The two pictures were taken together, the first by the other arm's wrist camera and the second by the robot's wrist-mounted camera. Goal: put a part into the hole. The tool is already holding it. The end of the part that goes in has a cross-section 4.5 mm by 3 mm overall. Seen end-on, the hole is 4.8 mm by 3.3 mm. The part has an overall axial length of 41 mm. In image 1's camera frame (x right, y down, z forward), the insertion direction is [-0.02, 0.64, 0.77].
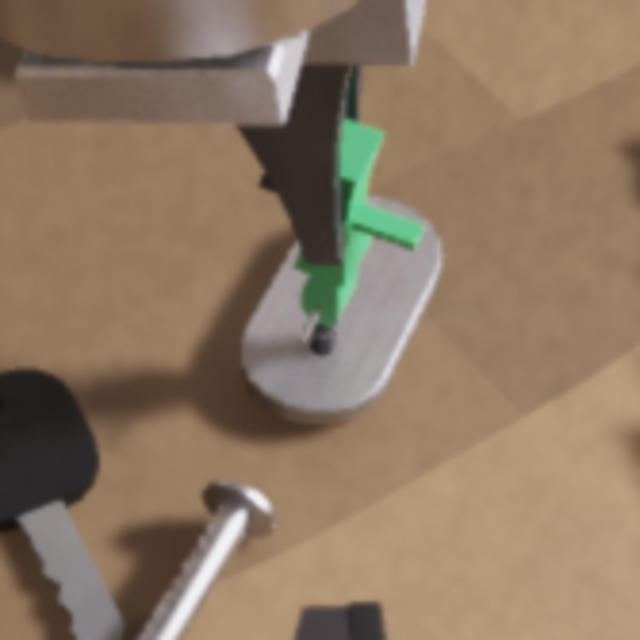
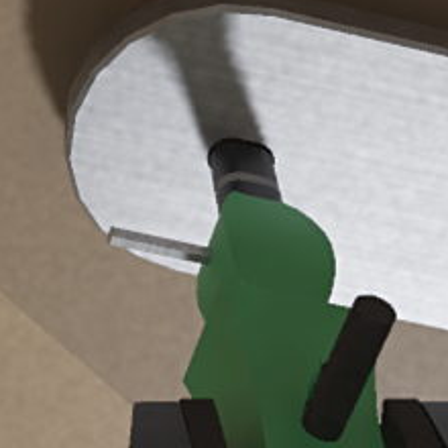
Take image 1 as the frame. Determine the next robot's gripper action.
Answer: It's lined up and straight, so slide it straight in.
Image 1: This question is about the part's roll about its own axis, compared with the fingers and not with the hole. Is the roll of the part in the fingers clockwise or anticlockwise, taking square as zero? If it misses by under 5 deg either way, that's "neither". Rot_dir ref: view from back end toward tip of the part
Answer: Clockwise
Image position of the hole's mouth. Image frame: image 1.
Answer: (323,343)
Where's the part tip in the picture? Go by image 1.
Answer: (323,342)
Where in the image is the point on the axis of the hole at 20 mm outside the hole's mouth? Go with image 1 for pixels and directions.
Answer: (331,255)
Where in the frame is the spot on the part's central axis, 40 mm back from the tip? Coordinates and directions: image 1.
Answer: (342,153)
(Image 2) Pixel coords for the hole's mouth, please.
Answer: (240,159)
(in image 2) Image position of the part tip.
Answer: (240,161)
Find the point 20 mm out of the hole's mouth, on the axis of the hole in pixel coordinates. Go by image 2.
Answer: (277,343)
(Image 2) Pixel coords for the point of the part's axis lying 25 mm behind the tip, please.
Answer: (291,403)
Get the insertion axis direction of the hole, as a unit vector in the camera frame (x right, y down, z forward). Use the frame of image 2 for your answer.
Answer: [0.04, -0.49, 0.87]
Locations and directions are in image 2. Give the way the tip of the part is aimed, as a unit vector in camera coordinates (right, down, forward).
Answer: [0.04, -0.49, 0.87]
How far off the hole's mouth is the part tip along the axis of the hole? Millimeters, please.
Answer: 0.2 mm
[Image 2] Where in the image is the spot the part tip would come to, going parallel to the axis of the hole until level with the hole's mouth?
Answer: (240,160)
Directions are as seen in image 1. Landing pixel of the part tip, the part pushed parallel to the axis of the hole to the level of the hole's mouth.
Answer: (323,343)
